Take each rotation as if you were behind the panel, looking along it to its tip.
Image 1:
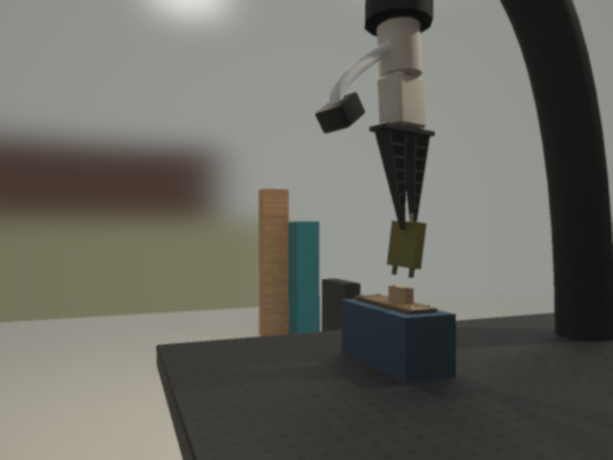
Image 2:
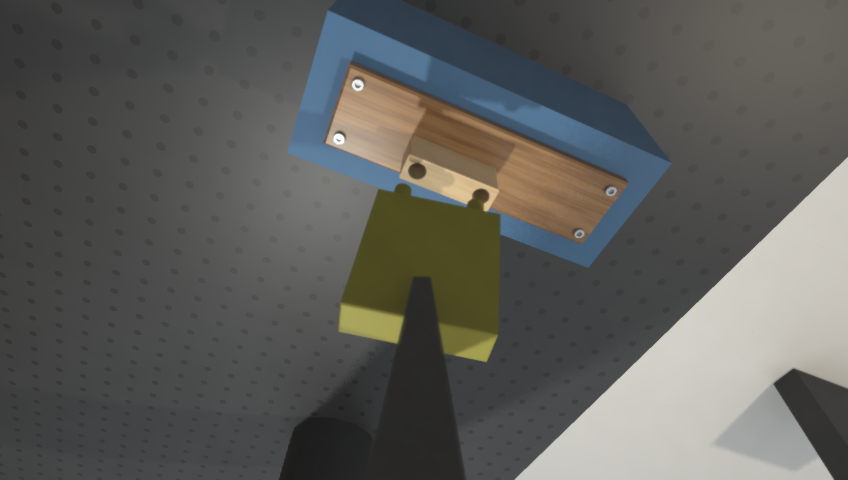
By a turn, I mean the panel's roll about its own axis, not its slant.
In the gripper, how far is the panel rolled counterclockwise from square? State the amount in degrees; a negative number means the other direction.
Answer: -9
